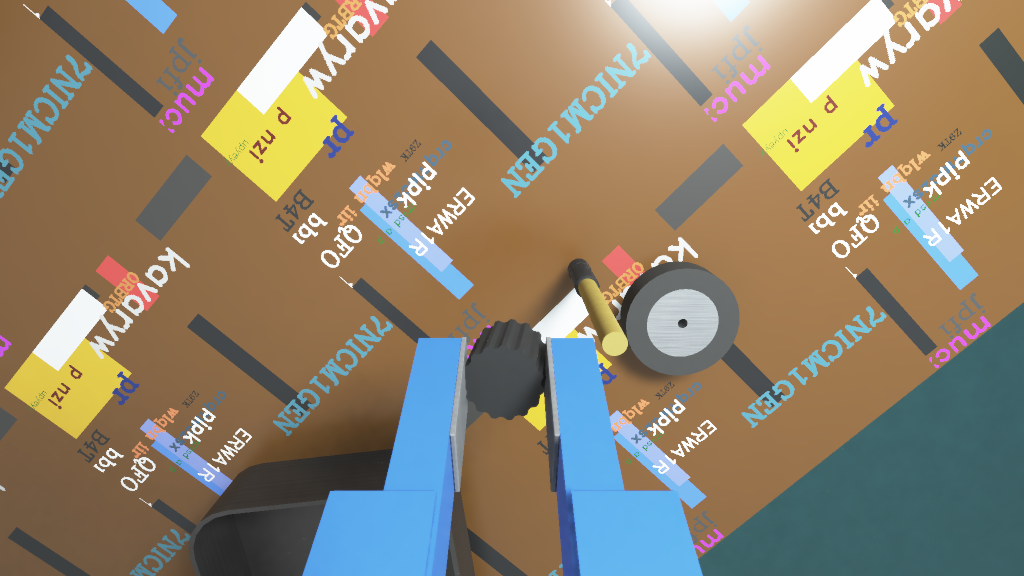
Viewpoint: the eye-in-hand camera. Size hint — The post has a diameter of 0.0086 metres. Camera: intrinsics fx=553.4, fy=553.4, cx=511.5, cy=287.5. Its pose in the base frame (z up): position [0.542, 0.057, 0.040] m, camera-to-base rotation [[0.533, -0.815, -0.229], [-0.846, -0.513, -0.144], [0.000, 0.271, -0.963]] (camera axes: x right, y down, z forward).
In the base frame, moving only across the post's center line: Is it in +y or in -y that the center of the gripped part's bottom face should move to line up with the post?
-y

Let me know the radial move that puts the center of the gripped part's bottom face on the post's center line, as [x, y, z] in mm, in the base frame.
[20.5, -27.9, 0.0]

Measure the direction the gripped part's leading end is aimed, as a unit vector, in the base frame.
[0.11, -0.08, -0.99]

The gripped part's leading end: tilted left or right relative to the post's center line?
Right

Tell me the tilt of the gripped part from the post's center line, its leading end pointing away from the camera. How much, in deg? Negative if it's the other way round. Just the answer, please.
-1
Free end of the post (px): (615, 344)
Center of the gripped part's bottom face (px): (511, 354)
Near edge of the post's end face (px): (612, 332)
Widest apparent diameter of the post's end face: 26 px
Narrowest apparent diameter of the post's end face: 24 px
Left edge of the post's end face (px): (602, 346)
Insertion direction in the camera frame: [0.00, -0.27, 0.96]
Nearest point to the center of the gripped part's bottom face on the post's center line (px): (616, 347)
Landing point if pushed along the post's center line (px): (511, 350)
